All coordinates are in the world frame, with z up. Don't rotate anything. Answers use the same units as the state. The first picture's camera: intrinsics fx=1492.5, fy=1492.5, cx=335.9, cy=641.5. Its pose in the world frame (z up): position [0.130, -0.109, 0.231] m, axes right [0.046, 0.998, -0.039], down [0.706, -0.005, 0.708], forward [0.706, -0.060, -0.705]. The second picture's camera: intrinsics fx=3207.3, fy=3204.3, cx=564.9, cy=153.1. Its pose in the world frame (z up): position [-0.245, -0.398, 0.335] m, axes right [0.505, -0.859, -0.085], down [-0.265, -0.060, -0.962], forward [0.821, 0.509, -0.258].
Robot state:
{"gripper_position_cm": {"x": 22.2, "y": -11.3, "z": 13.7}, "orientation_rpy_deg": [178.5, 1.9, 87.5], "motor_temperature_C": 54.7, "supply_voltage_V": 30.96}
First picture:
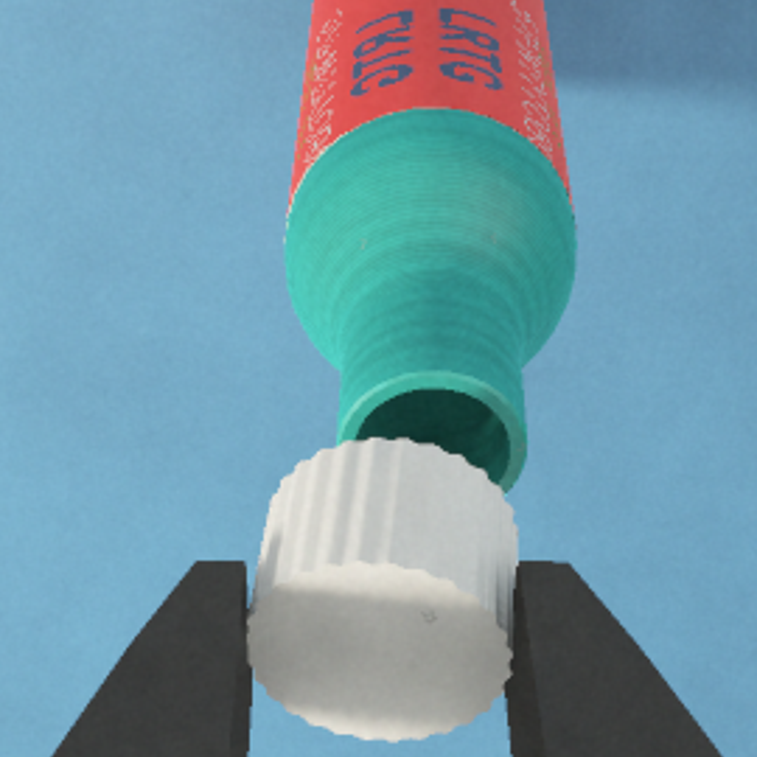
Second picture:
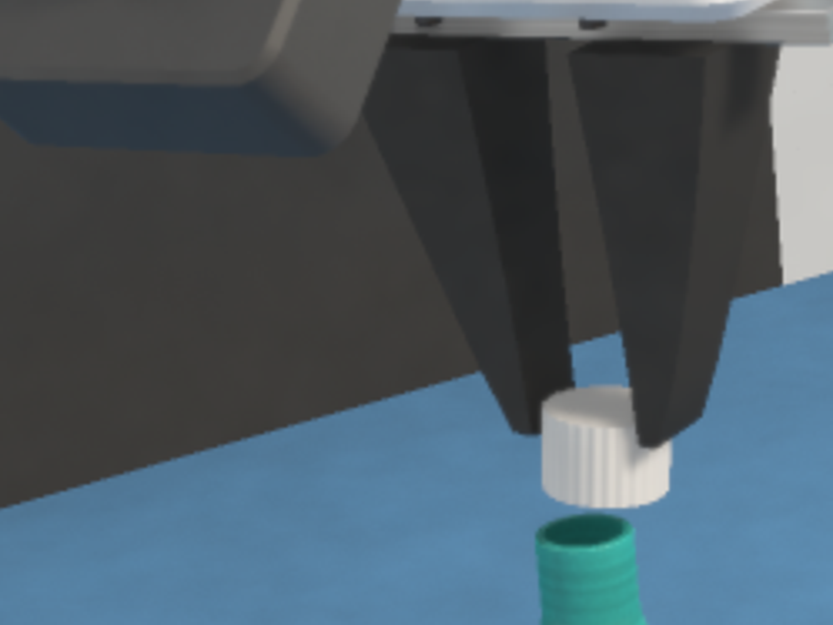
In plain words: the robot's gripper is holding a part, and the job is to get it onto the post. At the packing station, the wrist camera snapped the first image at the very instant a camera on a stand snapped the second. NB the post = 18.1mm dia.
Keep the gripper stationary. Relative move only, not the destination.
{"x": 0.0, "y": 0.0, "z": 0.0}
